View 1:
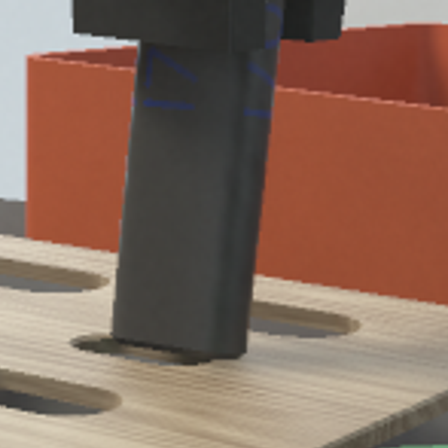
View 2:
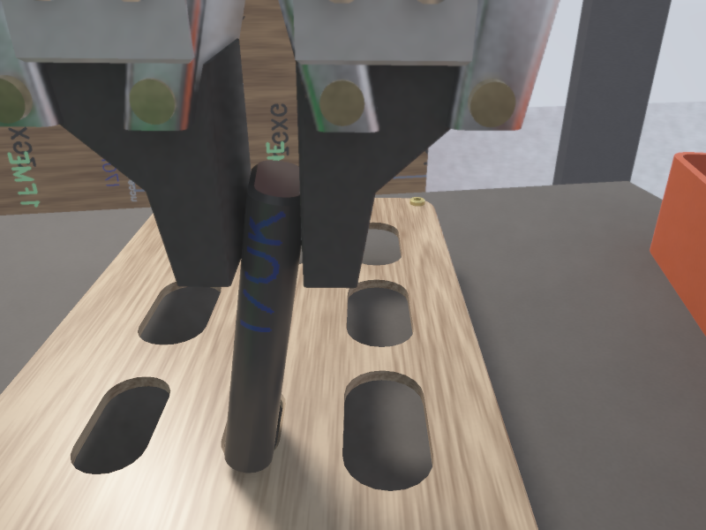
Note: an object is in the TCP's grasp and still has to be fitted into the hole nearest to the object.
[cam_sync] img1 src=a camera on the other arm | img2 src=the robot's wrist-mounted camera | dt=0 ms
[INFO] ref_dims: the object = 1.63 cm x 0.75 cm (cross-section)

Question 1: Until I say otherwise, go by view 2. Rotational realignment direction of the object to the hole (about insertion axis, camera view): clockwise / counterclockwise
clockwise

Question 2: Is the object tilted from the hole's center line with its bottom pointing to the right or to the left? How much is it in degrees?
9 deg left

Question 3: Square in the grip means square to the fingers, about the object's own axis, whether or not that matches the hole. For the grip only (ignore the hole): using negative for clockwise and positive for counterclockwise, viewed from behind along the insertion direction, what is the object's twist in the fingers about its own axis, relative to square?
6°

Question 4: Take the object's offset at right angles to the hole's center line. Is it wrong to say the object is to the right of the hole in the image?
Yes

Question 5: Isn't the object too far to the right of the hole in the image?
No

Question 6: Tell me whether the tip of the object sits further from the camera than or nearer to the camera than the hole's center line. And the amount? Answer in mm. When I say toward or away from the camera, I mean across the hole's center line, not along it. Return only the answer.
5 mm nearer

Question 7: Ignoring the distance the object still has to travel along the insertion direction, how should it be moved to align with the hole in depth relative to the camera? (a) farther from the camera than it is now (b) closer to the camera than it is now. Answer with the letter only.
a
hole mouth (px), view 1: [142, 349]
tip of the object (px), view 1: [177, 350]
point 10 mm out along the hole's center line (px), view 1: [144, 261]
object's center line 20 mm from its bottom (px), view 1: [195, 168]
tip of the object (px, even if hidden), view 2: [250, 438]
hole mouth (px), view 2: [254, 421]
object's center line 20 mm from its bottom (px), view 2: [261, 336]
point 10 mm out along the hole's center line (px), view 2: [250, 374]
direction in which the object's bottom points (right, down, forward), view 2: [-0.16, 0.89, 0.43]
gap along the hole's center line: 1 mm
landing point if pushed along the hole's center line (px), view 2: [250, 441]
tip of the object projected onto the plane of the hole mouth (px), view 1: [176, 355]
